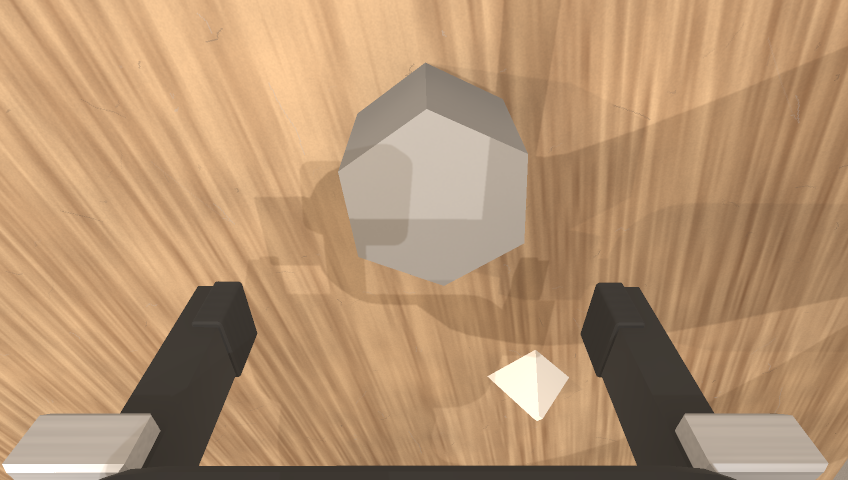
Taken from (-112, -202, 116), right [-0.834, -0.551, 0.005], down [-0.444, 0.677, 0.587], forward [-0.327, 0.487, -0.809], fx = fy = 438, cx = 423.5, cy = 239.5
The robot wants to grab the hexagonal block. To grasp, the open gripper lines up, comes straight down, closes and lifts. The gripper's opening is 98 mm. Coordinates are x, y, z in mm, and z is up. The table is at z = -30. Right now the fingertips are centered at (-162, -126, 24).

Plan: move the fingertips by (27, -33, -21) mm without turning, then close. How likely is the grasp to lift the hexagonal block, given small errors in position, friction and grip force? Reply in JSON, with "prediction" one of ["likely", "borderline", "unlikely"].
{"prediction": "likely"}

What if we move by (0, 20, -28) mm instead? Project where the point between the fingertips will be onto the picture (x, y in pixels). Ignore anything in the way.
(389, 287)

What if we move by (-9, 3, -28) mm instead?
(437, 266)

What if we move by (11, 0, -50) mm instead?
(396, 202)
